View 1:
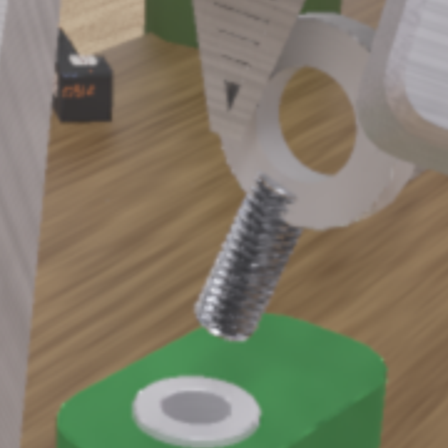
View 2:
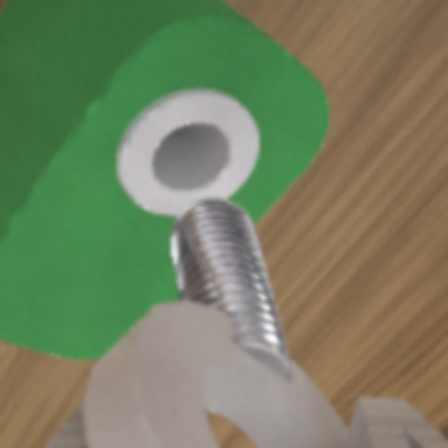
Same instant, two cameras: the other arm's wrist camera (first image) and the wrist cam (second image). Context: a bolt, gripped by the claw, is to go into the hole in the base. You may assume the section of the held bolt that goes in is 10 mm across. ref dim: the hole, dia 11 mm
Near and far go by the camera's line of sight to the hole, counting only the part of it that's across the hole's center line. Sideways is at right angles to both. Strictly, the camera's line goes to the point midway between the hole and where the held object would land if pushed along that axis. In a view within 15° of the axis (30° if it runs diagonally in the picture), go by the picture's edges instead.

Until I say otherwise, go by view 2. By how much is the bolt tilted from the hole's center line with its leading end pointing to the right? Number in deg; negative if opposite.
11
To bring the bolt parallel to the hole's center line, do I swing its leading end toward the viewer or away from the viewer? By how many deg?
toward, 16 degrees
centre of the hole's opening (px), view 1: (196, 405)
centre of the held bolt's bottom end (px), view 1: (223, 322)
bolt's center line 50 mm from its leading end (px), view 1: (354, 38)
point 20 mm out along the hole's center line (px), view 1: (202, 288)
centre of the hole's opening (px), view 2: (192, 159)
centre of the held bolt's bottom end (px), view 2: (212, 231)
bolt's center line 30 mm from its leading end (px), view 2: (245, 410)
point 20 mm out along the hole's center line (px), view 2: (261, 252)
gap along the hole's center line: 14.1 mm
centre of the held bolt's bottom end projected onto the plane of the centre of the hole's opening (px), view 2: (167, 168)
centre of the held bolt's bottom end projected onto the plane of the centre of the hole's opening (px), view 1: (218, 404)
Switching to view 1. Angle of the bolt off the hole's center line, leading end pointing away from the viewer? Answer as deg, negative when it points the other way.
7
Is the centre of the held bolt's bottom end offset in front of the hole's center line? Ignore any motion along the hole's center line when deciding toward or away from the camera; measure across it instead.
no
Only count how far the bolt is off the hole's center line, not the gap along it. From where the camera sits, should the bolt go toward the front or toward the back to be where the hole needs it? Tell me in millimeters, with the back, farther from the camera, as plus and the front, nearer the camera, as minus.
-1.0 mm
